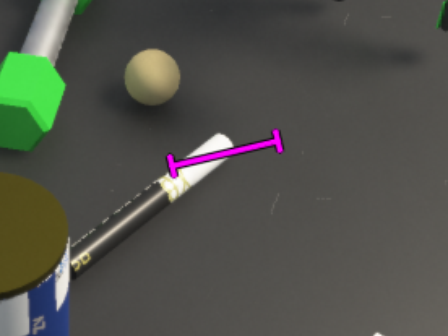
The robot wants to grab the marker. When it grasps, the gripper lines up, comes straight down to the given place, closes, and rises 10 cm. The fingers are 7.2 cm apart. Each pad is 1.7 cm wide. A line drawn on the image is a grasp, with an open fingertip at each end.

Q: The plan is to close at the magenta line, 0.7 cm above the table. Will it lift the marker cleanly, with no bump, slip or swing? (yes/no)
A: no
